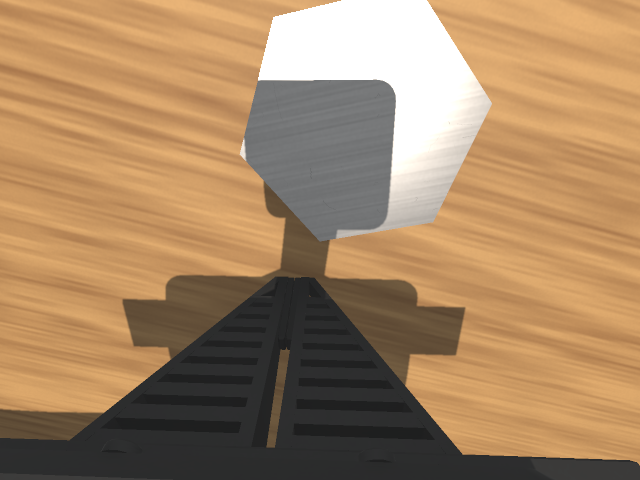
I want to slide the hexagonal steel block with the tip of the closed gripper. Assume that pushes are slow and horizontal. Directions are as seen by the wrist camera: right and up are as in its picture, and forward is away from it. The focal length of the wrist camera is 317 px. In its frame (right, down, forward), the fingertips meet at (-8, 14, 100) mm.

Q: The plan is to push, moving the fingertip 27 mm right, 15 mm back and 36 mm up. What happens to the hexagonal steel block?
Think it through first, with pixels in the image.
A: The push goes from (295, 282) to (389, 156).
In the image, it goes mostly up.
The center of mass is at (357, 128).
The push's line passes right of the center of mass.
Pushing up, right of the center of mass, turns it counterclockwise.
Answer: It slides, and turns counterclockwise by about 15° (seen from above).
